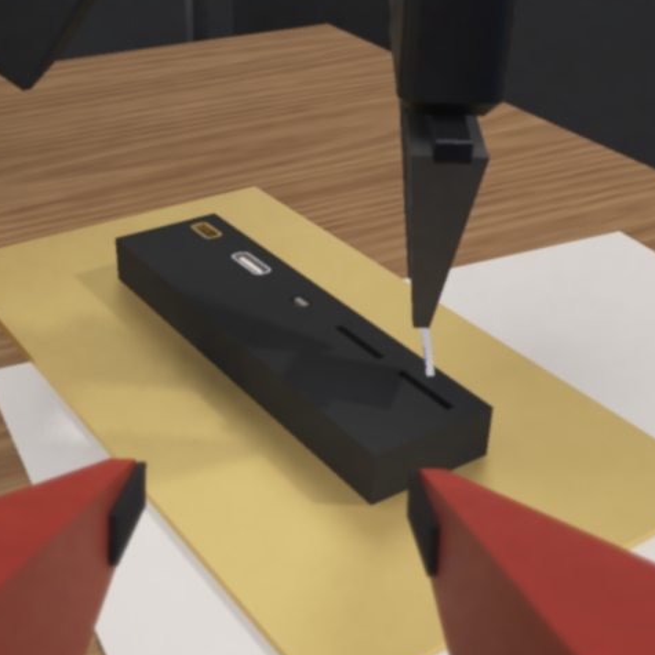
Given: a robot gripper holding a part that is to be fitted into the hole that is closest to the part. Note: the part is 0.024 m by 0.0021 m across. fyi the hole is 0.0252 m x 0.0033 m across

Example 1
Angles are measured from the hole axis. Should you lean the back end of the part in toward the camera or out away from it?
toward

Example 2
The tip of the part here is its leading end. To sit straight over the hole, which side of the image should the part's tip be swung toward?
Left

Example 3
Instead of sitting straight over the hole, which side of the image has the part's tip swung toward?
Right

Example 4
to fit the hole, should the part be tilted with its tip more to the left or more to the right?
left
